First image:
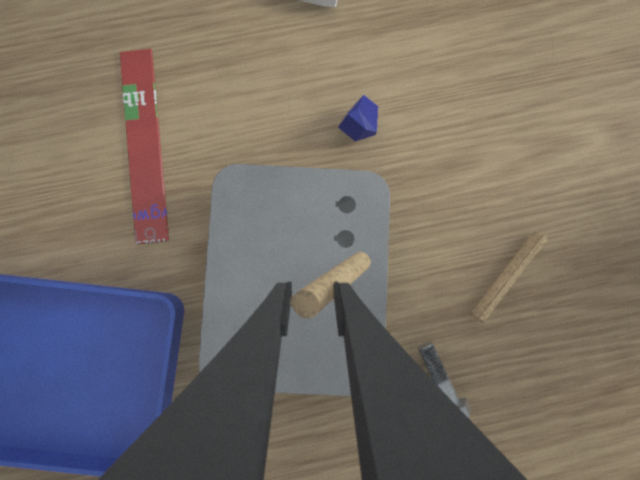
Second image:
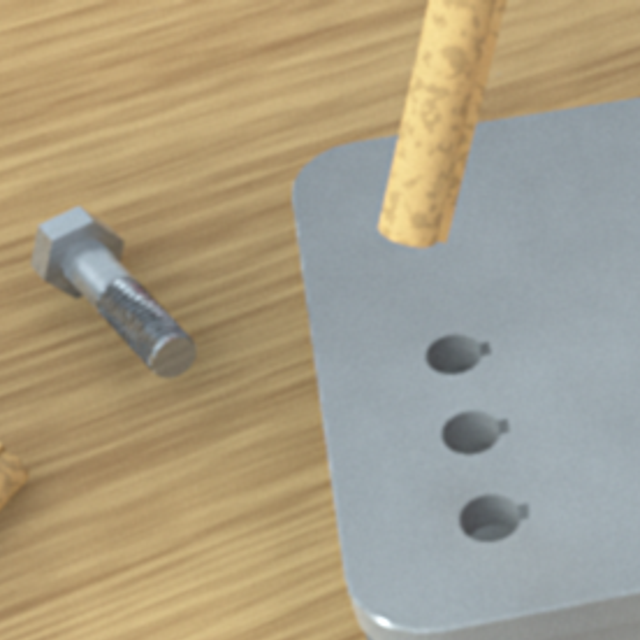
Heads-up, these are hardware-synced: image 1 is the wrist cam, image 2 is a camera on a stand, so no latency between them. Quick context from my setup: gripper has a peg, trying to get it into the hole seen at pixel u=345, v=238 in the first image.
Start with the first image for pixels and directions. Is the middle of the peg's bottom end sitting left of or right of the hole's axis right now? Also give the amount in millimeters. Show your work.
Tip at (360, 261), hole at (345, 238)
Gap along the axis ≈ 31.0 mm
Pushed straight in, it lands at (352, 263)
Its miss has a component of 6.6 px right
Scale that way ≈ 1.9 px/mm
Offset = 6.6 / 1.9 = 3.5 mm
So: right, 3.5 mm
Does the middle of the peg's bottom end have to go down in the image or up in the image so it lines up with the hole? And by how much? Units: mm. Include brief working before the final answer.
Tip at (360, 261), hole at (345, 238)
Gap along the axis ≈ 31.0 mm
Pushed straight in, it lands at (352, 263)
Its miss has a component of 24.6 px down in the image
Scale that way ≈ 1.9 px/mm
Offset = 24.6 / 1.9 = 12.9 mm
So: up, 12.9 mm
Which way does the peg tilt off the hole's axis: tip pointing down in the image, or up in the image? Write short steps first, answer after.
Tip at (360, 261)
50 mm back along its center line: (321, 292)
If it were straight, that would be at (383, 256)
The difference has a component of 35.2 px down in the image
At about 3.12 px/mm, that's 35.2 / 3.12 = 11.3 mm
Its rear end leans asin(11.3 / 50) = 13° that way, so its tip points up in the image
So: up
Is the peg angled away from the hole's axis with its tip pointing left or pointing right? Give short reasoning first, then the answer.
Tip at (360, 261)
50 mm back along its center line: (321, 292)
If it were straight, that would be at (383, 256)
The difference has a component of 60.1 px left
At about 3.09 px/mm, that's 60.1 / 3.09 = 19.4 mm
Its rear end leans asin(19.4 / 50) = 23° that way, so its tip points right
So: right
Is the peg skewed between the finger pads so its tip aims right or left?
right
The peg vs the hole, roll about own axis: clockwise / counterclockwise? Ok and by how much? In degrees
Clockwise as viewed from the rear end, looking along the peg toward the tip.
counterclockwise, 3°
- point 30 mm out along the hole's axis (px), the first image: (352, 232)
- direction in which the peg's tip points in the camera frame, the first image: [0.37, -0.14, 0.92]
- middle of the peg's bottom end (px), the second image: (407, 234)
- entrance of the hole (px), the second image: (471, 432)
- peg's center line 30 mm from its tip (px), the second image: (454, 36)
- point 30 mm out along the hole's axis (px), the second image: (448, 291)
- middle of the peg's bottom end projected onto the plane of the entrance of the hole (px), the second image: (434, 381)
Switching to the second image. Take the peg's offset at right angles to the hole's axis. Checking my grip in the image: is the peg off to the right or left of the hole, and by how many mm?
Left, 4.5 mm
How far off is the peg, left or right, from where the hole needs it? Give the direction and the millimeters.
4.5 mm left
